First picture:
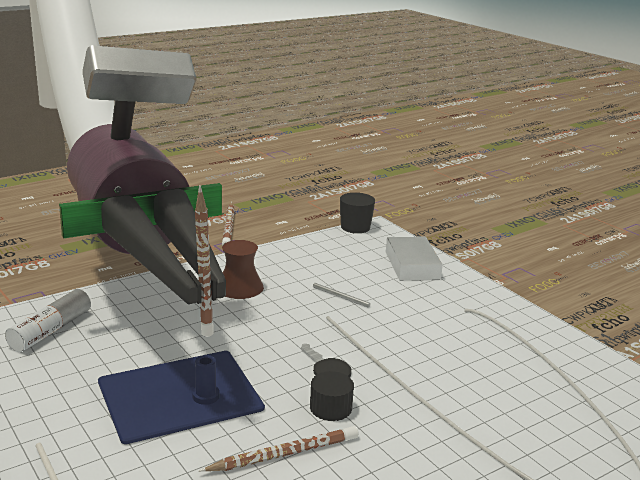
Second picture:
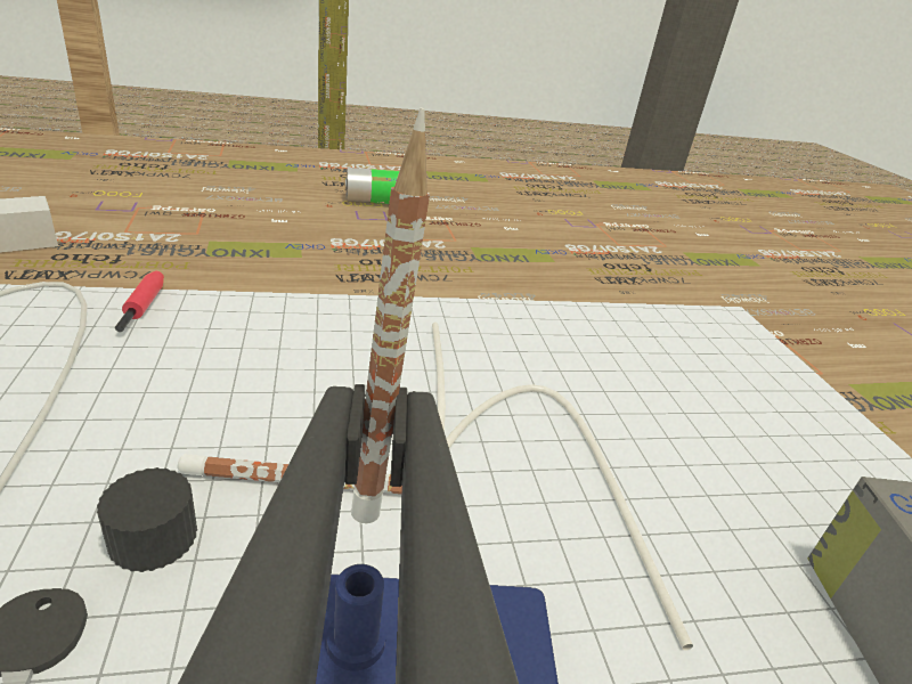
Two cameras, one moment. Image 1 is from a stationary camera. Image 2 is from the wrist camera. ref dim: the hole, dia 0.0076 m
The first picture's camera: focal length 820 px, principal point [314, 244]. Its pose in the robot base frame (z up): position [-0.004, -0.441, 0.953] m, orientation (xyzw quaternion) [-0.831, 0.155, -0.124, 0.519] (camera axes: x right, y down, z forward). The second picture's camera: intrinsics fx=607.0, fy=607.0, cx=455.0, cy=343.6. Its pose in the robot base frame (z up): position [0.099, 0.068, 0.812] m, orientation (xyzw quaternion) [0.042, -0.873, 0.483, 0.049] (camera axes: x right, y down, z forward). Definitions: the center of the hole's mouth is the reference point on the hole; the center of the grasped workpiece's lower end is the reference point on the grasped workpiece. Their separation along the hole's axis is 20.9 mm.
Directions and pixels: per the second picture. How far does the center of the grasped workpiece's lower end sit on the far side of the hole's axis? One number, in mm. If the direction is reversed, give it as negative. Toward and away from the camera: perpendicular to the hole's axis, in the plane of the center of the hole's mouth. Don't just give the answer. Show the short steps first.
The second picture: lower end at [365, 515], hole at [360, 582]
The first picture: lower end at [207, 334], hole at [205, 360]
Let g be the gap along the axis, d the offset away from the second picture's camera, and s the offset to the right in the second picture
s ≈ 0.1 mm
In the second picture it looks 15.7 mm out along the axis: 0.59 g + 0.81 d = 15.7
In the first picture it looks 15.3 mm out along the axis: 0.83 g - 0.52 d - 0.2 s = 15.3
Solving: g = 21.0 mm, d = 4.1 mm
Final answer: 4.1
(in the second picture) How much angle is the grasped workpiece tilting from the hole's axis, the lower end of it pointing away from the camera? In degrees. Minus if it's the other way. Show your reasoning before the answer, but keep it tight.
If it were straight, the grasped workpiece would be seen about 42° from end-on
It's seen about 44° from end-on
Its back end leans 44 - 42 = 2° farther from the camera, so its lower end points closer to the camera
Final answer: -2
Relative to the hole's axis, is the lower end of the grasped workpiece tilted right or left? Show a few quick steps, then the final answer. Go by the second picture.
Lower end at [365, 515]
50 mm back along its center line: [389, 343]
If it were straight, that would be at [376, 348]
The difference has a component of 12.5 px right
At about 4.84 px/mm, that's 12.5 / 4.84 = 2.6 mm
Its back end leans asin(2.6 / 50) = 3° that way, so its lower end points left
Final answer: Left
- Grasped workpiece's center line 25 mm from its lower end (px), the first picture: [205, 298]
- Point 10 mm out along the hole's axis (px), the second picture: [361, 558]
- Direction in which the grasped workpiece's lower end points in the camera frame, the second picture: [-0.17, 0.86, 0.48]
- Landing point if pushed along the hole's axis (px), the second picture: [361, 569]
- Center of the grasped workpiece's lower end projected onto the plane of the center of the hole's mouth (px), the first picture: [207, 363]
